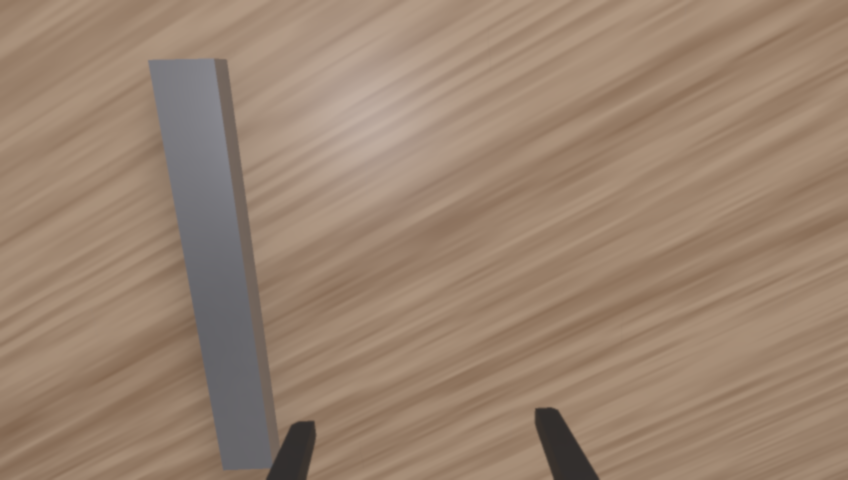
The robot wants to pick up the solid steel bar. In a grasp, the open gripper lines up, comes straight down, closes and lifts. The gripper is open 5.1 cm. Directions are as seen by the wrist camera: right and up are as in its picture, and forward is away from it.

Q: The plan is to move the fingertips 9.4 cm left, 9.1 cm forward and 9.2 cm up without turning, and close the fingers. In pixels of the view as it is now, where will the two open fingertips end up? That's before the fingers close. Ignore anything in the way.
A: [135, 121] and [259, 115]

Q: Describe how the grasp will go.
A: It swings in the fingers, since they grip too far from its center of mass.

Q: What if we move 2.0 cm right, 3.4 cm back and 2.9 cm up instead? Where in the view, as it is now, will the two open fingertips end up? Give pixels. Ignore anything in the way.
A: [392, 330] and [698, 313]

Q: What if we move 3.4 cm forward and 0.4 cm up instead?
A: [339, 373] and [509, 363]

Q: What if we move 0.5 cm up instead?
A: [315, 408] and [534, 395]

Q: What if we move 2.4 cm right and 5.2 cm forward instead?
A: [420, 370] and [572, 361]
